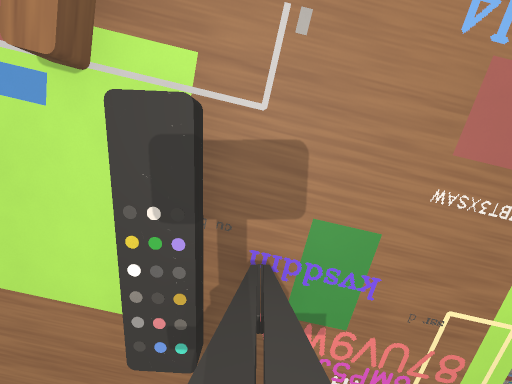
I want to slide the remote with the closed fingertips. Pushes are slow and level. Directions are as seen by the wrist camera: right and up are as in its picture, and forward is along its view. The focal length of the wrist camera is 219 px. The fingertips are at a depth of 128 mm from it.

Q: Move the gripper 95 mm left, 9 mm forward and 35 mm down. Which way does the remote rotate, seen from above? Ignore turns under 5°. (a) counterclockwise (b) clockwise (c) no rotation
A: b
